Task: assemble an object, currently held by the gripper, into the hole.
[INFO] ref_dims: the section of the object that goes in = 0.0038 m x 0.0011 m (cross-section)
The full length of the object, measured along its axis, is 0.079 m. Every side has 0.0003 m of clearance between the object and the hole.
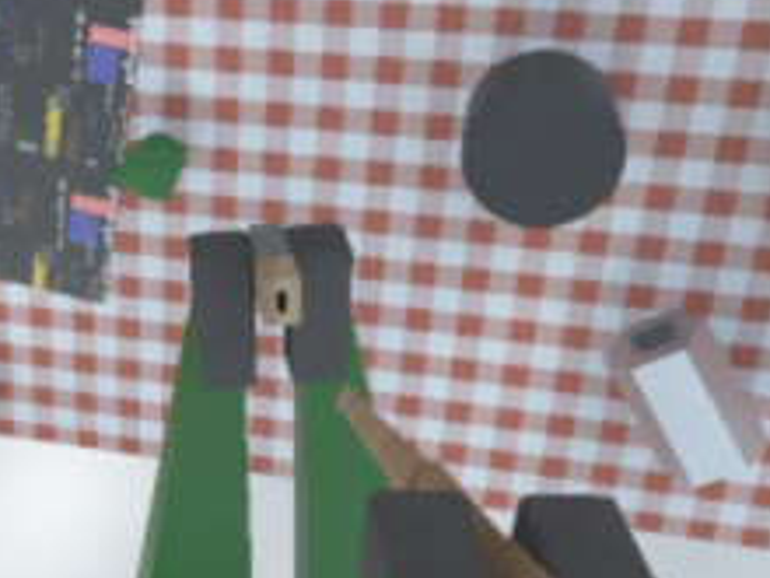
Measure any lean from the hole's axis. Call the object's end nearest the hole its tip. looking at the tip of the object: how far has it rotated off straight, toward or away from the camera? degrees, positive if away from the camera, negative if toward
+10°
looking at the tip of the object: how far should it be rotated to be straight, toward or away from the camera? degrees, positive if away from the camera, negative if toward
-10°
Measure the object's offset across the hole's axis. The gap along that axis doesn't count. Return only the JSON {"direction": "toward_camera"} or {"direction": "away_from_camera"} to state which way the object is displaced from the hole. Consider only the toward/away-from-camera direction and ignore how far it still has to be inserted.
{"direction": "away_from_camera"}
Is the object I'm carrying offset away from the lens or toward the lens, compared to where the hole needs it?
It's offset away from the lens.
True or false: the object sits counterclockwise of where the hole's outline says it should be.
False.
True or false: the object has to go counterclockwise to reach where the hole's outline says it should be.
True.
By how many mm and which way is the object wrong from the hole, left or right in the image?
4.9 mm right
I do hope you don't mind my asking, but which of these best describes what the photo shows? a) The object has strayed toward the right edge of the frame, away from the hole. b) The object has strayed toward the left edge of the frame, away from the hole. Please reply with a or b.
a
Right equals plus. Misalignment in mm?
4.9 mm
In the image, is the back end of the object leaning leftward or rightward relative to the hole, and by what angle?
Rightward, 9°
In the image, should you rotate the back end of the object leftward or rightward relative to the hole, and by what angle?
Leftward, 9°
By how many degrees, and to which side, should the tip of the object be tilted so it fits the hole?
9° to the right
